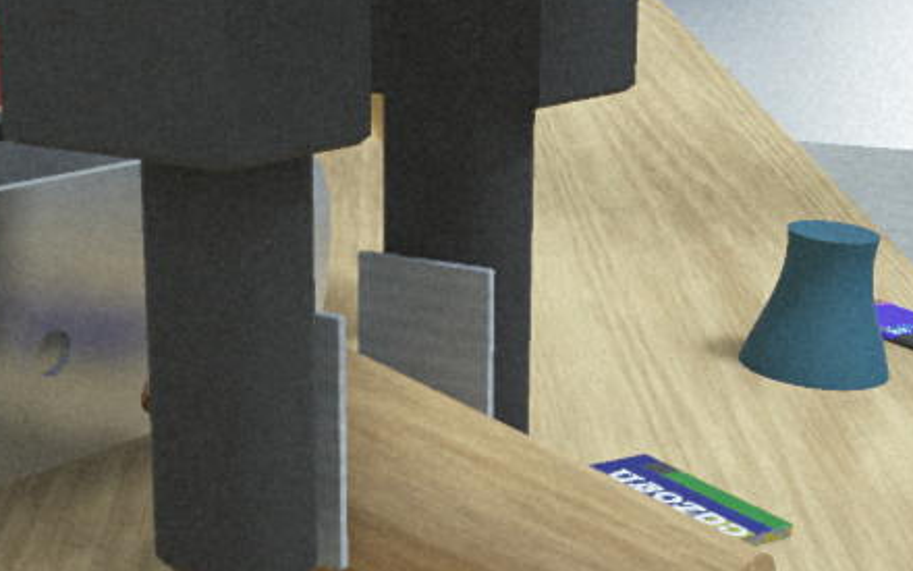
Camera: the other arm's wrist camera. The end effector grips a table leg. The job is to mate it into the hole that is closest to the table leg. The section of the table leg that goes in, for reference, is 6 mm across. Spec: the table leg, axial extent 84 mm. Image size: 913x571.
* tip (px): (154, 391)
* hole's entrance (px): (53, 353)
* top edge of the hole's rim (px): (61, 330)
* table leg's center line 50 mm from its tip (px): (478, 532)
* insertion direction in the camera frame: [-0.84, -0.25, 0.48]
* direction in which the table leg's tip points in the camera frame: [-0.84, -0.35, 0.42]
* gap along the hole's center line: 14.8 mm
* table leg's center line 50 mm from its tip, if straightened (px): (478, 493)
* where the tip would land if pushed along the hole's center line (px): (69, 364)
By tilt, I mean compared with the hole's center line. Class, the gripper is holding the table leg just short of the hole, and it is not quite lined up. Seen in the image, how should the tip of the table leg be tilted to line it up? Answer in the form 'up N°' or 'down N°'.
down 5.1°
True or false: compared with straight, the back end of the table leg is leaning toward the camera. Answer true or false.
false
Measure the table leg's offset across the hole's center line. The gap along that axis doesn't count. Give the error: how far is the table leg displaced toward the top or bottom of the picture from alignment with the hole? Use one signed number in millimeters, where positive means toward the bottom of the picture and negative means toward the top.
+0.8 mm
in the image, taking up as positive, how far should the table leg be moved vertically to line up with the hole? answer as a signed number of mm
+0.8 mm
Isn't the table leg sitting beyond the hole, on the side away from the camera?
Yes
